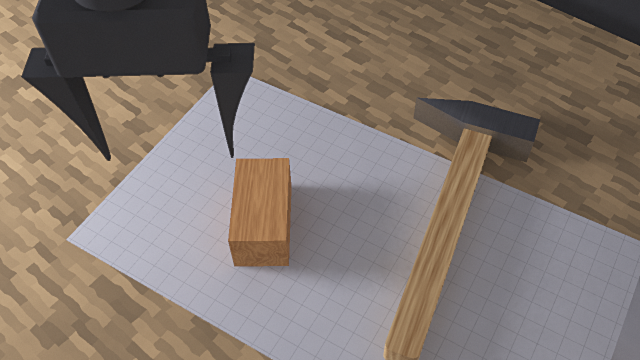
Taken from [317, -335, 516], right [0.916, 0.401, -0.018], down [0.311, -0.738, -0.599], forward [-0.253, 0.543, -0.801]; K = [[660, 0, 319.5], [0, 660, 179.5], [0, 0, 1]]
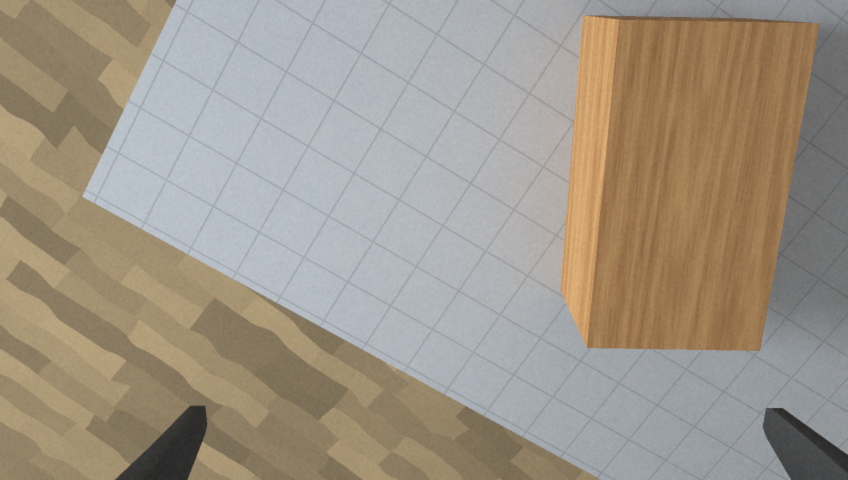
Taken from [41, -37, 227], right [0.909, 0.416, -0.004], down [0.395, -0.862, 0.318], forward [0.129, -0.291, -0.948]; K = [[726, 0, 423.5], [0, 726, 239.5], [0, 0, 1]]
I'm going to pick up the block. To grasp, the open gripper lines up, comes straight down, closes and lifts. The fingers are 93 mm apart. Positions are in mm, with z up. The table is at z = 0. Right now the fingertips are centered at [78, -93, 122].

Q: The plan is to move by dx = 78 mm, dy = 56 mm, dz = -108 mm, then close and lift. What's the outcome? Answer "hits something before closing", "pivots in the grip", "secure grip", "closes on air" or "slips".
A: hits something before closing
